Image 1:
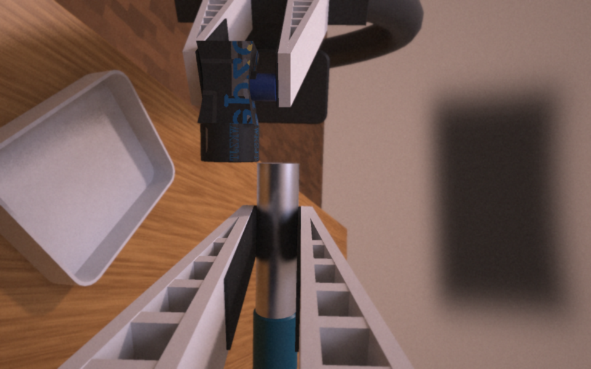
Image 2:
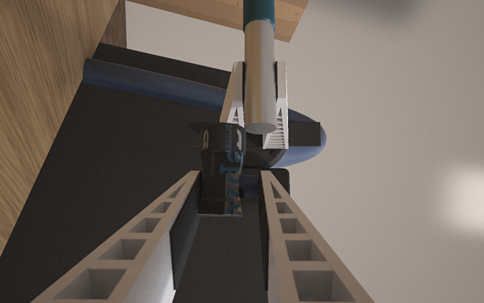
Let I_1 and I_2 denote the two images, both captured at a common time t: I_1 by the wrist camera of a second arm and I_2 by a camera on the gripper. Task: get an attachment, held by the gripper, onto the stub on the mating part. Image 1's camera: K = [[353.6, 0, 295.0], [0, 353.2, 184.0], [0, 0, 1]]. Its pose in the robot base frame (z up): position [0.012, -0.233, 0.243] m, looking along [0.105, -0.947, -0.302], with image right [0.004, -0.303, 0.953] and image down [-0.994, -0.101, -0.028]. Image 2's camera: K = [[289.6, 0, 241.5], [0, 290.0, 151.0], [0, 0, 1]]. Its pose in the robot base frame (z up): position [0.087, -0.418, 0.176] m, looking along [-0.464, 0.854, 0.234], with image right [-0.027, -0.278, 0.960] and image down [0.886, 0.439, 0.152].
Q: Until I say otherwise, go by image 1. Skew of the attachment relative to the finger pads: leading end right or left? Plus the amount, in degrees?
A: 0 degrees

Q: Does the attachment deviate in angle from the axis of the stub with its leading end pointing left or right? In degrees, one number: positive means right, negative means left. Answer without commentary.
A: 0
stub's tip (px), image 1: (278, 163)
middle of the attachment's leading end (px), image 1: (230, 161)
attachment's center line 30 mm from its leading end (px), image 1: (229, 55)
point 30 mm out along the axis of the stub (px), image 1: (279, 58)
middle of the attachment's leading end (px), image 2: (223, 130)
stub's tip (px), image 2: (260, 128)
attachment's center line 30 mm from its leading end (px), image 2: (221, 210)
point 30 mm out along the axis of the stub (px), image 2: (261, 209)
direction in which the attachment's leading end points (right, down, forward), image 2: [0.01, -0.96, 0.27]
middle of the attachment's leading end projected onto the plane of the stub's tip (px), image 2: (223, 129)
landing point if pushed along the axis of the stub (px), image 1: (230, 162)
